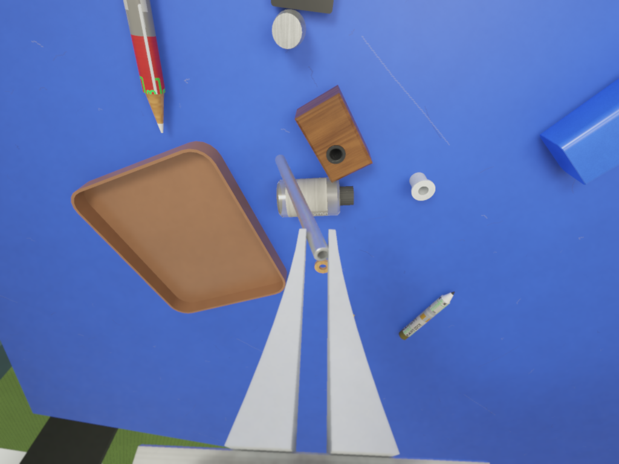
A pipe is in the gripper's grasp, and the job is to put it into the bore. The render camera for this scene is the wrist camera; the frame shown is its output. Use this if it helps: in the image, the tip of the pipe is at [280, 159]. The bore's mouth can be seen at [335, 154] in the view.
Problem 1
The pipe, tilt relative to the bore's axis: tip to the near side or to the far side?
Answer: Far side
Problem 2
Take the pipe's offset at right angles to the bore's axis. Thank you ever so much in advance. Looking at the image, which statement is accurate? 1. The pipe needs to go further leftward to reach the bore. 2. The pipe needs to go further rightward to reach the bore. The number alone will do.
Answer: 2
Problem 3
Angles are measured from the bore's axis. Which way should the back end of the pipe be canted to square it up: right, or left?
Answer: It should be canted left.
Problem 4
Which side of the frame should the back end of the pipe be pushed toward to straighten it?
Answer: Left
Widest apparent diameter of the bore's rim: 12 px
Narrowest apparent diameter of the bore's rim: 11 px
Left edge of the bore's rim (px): [329, 154]
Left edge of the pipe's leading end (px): [275, 159]
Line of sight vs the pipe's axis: 24.7°
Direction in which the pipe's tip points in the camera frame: [-0.25, -0.58, 0.77]
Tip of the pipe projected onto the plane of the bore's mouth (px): [282, 152]
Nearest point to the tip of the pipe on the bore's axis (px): [336, 162]
